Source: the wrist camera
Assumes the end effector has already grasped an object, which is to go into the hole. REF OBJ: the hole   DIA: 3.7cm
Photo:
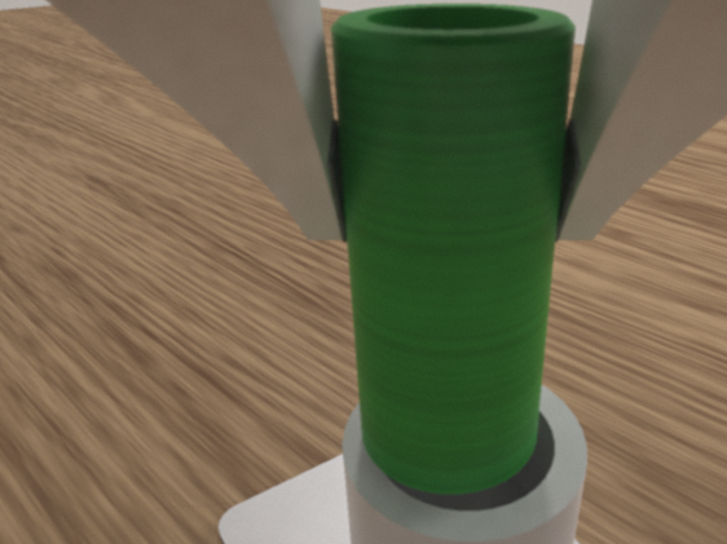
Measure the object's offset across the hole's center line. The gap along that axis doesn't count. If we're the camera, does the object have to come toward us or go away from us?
toward us
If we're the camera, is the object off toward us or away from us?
away from us
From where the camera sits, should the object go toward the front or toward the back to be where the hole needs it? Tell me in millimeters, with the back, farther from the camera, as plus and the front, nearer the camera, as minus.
-1 mm
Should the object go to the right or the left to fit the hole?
It should go to the right.
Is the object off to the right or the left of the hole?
It's off to the left.
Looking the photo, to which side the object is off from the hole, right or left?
Left
